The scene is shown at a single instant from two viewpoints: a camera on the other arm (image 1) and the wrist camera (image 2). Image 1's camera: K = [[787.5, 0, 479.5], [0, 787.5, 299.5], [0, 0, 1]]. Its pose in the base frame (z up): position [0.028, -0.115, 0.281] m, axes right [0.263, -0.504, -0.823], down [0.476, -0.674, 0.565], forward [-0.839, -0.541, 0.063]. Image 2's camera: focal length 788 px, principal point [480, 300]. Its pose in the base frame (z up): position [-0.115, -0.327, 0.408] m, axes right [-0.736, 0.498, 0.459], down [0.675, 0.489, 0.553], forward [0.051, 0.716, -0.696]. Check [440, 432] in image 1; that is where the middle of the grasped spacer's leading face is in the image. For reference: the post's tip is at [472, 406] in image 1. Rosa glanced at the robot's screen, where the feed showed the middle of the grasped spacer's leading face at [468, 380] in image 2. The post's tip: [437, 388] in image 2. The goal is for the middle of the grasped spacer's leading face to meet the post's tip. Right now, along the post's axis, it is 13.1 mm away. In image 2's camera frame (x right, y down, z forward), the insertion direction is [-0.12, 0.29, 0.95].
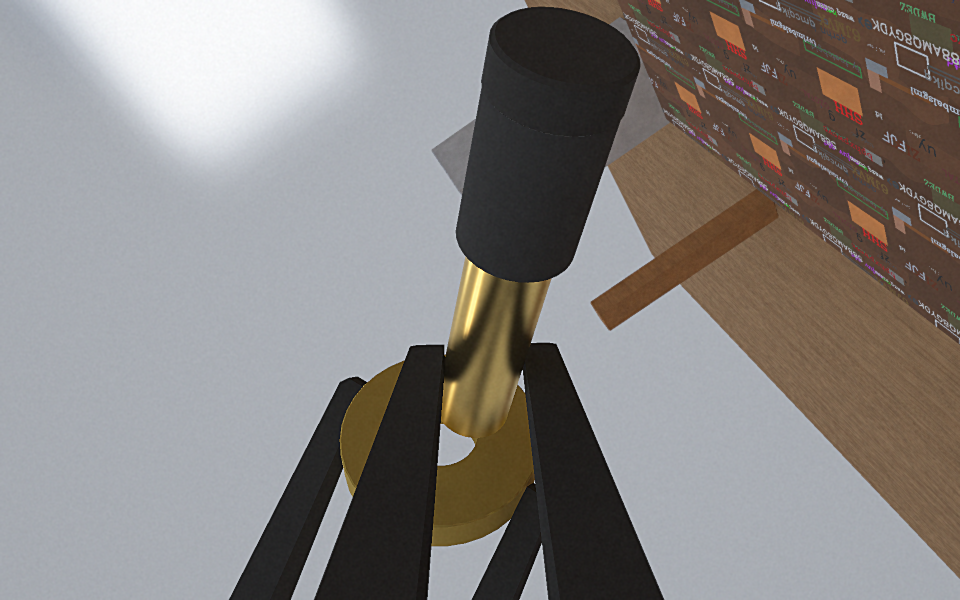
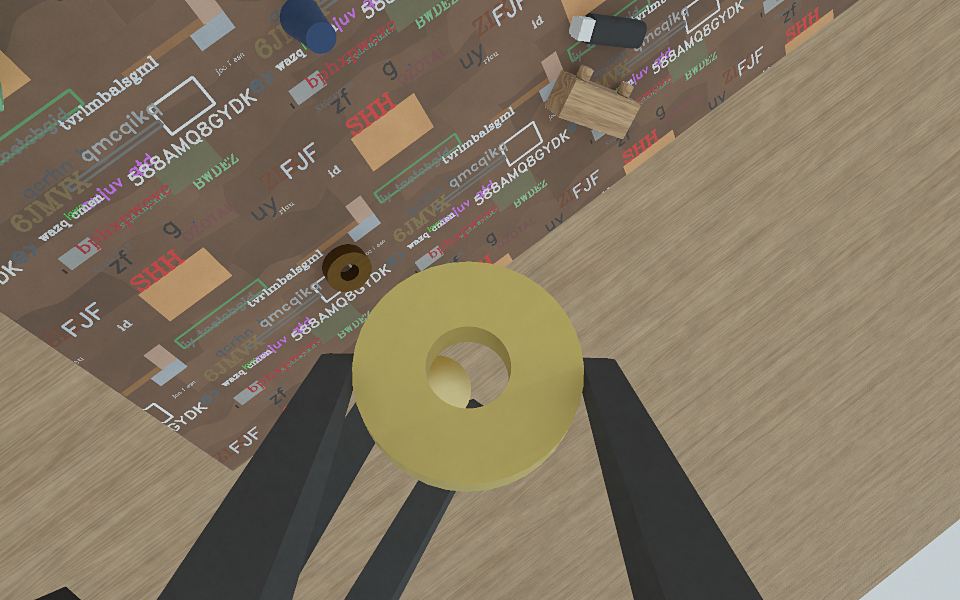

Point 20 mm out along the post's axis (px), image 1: [458, 461]
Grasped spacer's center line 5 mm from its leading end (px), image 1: [441, 445]
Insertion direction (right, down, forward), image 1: [0.15, -0.67, -0.73]
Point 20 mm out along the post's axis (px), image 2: [444, 367]
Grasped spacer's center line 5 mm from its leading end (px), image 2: [468, 372]
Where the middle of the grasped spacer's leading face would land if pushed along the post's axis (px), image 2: [461, 393]
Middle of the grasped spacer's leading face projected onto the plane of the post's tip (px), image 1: [448, 395]
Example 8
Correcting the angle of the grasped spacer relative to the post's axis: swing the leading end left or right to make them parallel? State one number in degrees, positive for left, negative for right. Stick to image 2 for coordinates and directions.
6
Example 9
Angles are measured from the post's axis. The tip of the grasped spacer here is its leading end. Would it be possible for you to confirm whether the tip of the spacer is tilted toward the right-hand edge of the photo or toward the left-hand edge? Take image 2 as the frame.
It is tilted toward the right-hand edge.
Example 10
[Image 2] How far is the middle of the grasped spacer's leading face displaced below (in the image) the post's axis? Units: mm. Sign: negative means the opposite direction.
0.8
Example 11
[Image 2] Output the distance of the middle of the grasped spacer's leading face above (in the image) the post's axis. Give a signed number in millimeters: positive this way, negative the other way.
-0.8
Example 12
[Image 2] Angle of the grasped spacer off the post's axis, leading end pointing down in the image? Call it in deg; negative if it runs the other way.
5
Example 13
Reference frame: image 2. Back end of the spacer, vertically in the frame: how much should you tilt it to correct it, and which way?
5°, down
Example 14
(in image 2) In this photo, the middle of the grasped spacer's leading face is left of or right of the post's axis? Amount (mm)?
Right, 5.0 mm
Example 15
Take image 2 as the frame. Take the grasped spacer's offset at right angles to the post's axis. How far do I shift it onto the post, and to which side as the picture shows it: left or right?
5.0 mm to the left
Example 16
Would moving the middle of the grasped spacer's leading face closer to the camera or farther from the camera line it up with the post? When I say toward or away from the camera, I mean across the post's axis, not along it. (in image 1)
Closer
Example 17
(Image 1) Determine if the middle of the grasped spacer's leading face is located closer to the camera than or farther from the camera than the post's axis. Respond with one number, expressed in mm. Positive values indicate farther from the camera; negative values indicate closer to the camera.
1.4
